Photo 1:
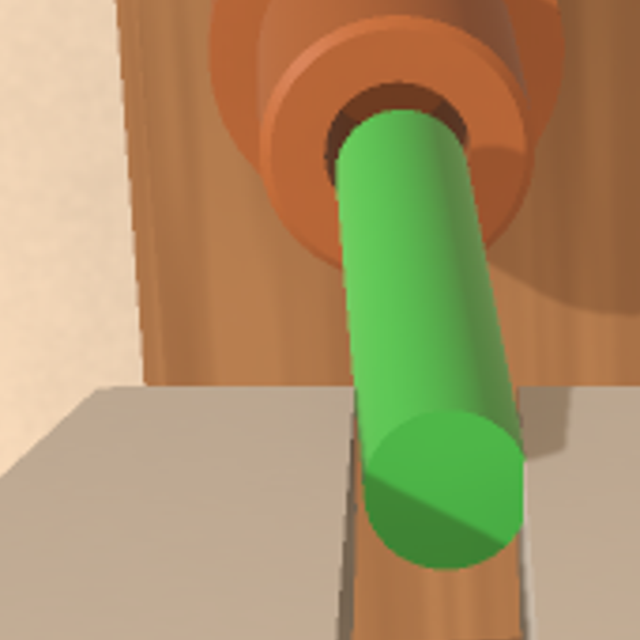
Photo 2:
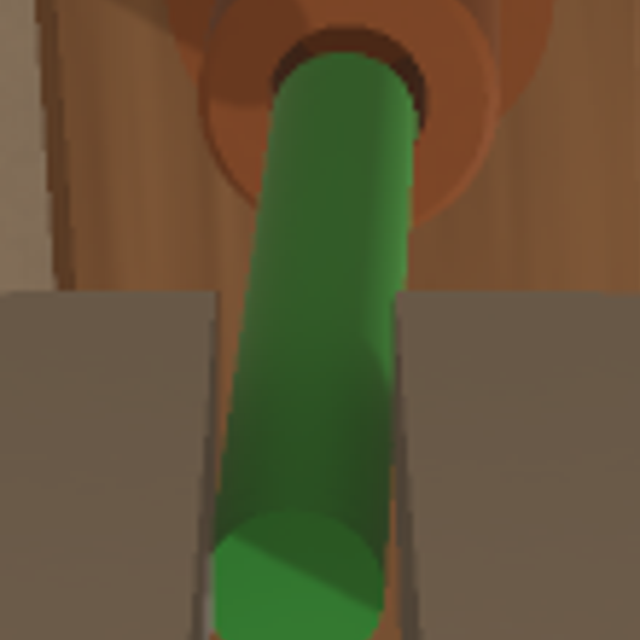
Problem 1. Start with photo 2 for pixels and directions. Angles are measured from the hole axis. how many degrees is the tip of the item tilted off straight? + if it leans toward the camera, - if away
+2.7°
